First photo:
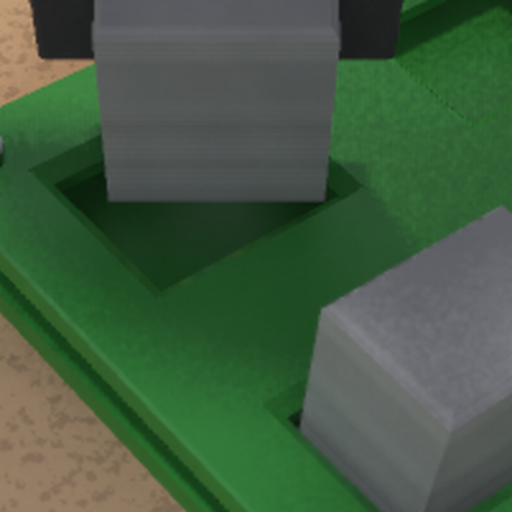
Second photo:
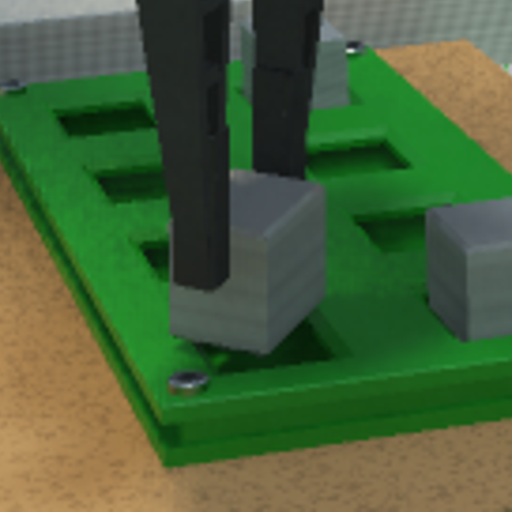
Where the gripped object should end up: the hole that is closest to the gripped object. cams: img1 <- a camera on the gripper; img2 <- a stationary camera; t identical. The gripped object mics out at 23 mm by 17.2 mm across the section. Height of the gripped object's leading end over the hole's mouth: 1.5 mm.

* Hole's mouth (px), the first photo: (198, 178)
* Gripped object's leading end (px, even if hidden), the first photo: (216, 145)
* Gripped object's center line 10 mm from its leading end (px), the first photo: (216, 67)
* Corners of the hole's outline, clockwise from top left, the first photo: (52, 172), (231, 85), (341, 184), (161, 281)
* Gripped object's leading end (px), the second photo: (248, 320)
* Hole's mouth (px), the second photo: (263, 335)
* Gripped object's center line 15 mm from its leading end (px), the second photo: (248, 234)
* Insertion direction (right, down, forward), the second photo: [0.05, 0.99, 0.11]
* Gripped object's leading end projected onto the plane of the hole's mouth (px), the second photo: (249, 329)
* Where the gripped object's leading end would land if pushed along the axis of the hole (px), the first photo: (215, 157)
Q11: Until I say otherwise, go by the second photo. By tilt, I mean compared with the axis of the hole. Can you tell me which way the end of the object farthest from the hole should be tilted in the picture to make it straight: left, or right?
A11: Left
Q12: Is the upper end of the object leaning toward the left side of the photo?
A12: No
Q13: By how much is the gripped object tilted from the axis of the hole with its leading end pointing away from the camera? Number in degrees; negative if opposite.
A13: 5
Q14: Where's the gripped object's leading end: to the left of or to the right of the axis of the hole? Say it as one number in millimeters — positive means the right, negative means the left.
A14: -2.2
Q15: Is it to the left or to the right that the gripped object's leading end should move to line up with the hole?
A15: Right
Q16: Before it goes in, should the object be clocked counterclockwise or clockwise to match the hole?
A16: counterclockwise
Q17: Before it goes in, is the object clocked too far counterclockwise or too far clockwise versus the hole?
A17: clockwise
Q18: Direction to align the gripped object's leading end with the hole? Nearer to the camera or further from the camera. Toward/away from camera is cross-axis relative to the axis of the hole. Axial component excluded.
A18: Nearer
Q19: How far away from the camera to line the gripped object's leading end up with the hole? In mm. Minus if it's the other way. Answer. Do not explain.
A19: -3.3
